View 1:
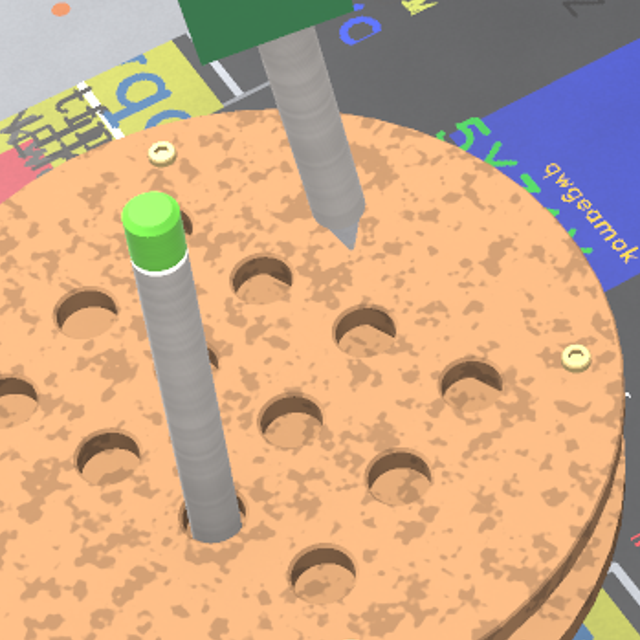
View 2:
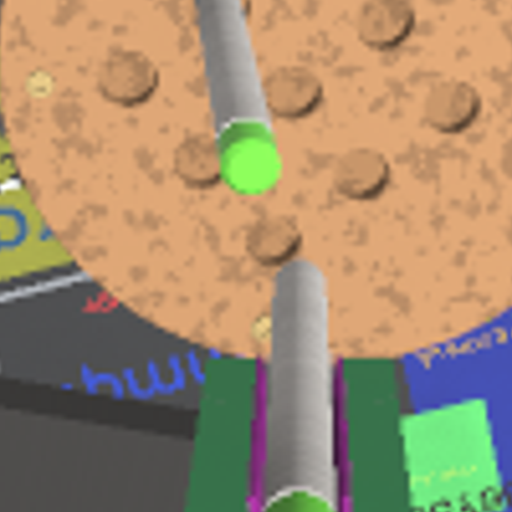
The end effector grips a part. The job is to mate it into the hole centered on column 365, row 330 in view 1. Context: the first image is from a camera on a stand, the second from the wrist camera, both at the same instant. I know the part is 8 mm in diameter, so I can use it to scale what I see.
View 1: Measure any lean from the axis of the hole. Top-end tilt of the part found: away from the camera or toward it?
The top end is tilted 7° toward the camera.

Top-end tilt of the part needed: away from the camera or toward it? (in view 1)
The top end needs tilting 7° away from the camera.

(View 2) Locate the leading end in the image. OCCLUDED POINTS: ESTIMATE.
[299, 259]

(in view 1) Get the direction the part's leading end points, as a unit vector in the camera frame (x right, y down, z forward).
[0.09, 0.53, 0.84]

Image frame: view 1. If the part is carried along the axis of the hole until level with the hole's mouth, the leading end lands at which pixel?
[371, 411]

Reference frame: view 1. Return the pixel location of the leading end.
[351, 248]

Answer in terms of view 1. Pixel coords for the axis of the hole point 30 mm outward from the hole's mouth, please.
[351, 216]

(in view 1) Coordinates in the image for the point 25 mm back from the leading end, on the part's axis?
[324, 159]

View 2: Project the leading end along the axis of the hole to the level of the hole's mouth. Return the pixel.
[275, 160]

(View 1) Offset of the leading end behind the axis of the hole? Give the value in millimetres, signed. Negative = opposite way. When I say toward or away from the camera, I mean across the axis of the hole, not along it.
-16

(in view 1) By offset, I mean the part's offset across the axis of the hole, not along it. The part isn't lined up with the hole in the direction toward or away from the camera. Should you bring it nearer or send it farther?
Farther

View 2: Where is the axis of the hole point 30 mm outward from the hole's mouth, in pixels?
[385, 244]

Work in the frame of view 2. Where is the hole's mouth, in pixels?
[361, 177]

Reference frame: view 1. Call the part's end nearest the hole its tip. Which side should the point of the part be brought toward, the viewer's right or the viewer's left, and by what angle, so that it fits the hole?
The viewer's left, 5°
